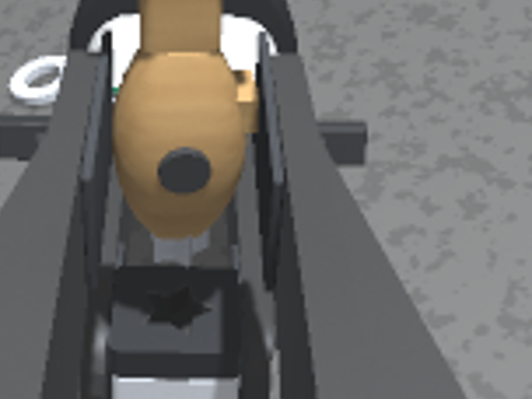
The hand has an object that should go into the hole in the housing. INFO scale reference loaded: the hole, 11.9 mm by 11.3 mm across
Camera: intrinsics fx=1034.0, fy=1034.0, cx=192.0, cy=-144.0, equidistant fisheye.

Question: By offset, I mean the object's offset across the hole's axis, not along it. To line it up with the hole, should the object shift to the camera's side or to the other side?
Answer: the camera's side

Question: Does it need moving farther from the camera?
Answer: No.

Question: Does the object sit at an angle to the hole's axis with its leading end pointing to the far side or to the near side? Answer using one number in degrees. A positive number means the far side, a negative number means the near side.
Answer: 0

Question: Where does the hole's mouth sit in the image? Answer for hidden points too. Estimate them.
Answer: (176, 307)

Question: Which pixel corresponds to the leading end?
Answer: (177, 249)

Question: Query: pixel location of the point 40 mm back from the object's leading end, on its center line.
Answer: (179, 41)

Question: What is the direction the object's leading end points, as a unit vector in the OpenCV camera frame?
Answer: [-0.02, 0.93, 0.36]

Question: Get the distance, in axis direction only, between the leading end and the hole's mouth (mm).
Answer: 11.5 mm

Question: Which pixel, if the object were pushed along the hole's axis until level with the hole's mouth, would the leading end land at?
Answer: (176, 298)

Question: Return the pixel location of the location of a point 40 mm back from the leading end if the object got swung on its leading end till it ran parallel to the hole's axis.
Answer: (179, 41)

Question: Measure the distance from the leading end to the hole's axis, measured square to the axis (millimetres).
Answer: 2.3 mm
